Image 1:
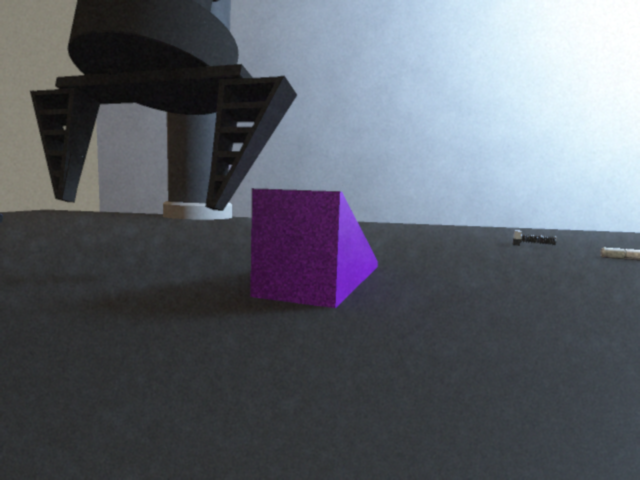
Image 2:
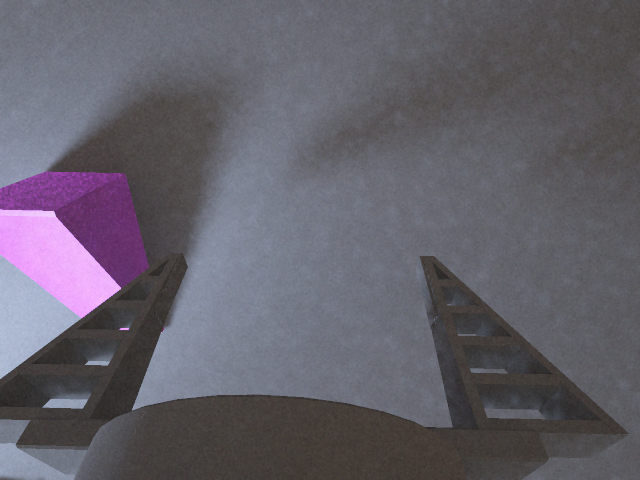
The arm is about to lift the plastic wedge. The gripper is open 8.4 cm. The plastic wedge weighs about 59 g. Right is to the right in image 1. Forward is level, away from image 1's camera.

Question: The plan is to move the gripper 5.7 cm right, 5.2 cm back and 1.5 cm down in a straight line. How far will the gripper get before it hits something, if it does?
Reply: About 2.7 cm
